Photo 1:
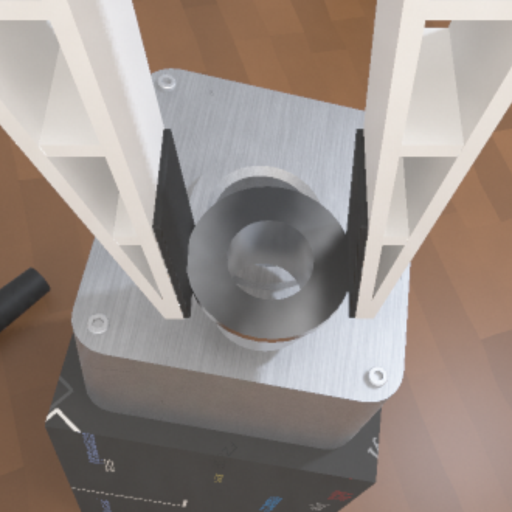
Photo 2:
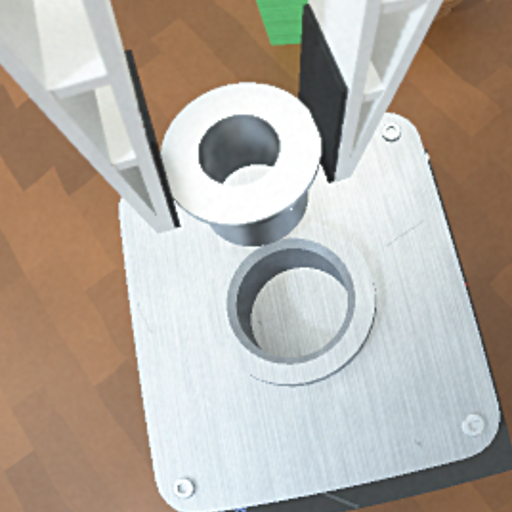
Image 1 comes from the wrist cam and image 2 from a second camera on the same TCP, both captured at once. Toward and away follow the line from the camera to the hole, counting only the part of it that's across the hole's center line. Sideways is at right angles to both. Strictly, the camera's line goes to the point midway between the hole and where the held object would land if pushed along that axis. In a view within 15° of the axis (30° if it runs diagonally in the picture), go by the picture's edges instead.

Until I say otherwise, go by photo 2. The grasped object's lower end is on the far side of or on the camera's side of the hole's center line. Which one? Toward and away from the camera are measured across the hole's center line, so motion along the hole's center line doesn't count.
Far side

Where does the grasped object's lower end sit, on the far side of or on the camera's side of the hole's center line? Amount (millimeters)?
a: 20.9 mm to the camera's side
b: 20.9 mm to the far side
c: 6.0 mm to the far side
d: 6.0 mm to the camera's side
b

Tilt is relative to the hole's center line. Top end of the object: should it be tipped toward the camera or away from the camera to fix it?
toward

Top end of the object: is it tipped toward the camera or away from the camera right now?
away

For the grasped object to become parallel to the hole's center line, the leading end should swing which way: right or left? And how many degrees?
5° right

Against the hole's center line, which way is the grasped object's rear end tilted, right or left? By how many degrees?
5° right
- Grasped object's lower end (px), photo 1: (263, 298)
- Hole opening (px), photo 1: (266, 214)
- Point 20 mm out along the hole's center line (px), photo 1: (281, 159)
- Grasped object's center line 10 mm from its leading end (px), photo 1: (267, 278)
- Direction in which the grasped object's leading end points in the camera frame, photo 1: [-0.11, 0.40, 0.91]
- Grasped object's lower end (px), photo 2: (255, 197)
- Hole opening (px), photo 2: (290, 300)
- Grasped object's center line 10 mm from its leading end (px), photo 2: (246, 173)
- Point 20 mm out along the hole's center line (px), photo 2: (270, 271)
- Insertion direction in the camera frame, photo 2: [0.18, 0.42, 0.89]
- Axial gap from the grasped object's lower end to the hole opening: 3.1 mm
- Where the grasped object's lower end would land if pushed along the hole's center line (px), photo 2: (258, 203)
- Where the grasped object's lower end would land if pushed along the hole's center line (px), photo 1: (261, 305)

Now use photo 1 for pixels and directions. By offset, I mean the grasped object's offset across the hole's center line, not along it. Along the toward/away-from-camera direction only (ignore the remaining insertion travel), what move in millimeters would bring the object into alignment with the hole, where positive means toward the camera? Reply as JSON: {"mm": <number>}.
{"mm": -20.9}

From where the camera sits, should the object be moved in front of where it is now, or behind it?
behind
